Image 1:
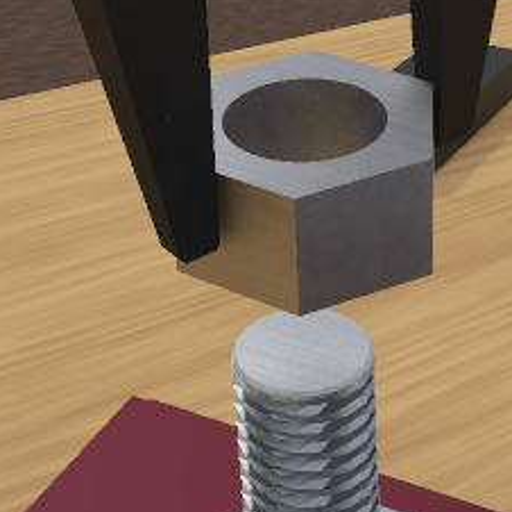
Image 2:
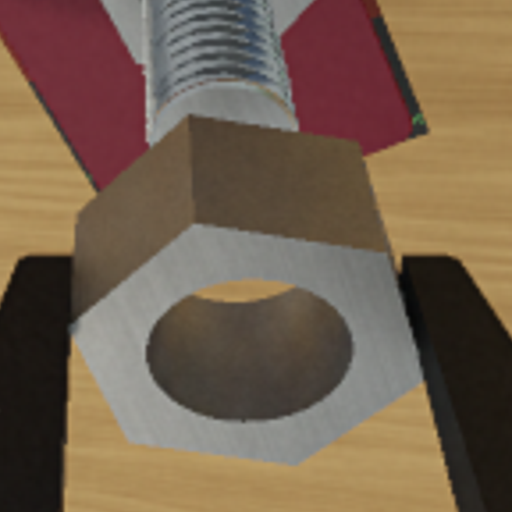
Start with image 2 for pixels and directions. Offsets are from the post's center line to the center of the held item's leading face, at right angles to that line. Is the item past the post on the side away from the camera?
No
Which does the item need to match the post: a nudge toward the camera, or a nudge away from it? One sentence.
It needs a nudge away from the camera.
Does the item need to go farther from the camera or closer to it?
Farther from the camera, by 2.8 mm.
